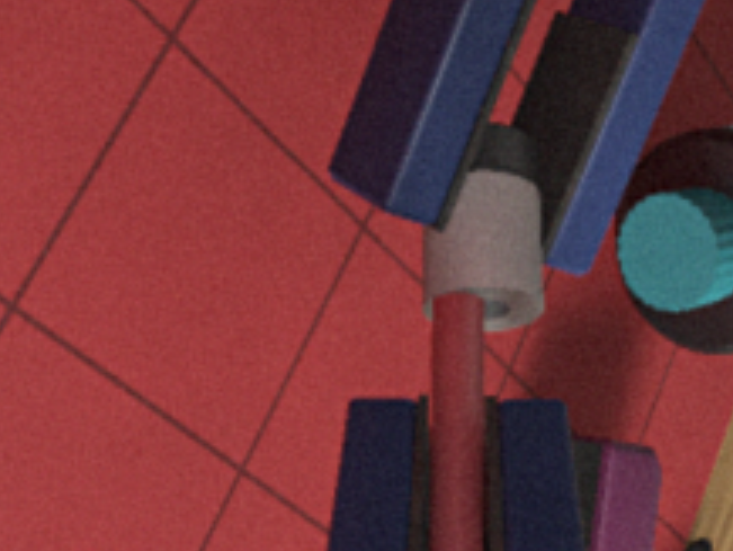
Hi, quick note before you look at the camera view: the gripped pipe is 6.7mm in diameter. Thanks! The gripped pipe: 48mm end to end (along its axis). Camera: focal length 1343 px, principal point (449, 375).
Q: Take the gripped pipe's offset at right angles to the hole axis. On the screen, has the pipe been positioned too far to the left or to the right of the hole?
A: It has been positioned too far to the left.
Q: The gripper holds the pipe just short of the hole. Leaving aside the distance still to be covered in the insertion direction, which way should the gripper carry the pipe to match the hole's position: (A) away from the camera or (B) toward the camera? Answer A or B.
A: A
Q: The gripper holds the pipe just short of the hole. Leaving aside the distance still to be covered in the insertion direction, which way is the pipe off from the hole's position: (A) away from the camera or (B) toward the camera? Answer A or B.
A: B
